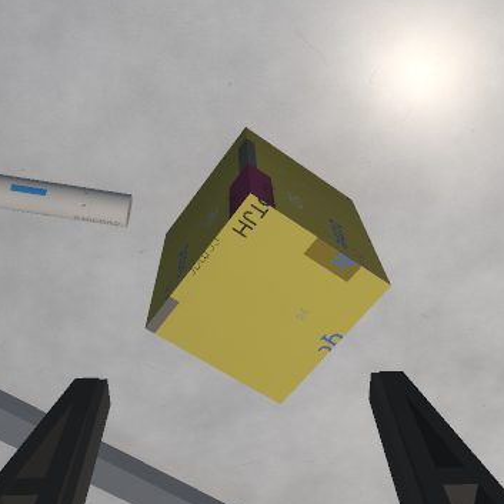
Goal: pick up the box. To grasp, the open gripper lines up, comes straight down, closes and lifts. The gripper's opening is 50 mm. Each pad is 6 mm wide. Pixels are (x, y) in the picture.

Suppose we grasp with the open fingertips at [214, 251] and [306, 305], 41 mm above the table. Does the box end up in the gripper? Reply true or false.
false
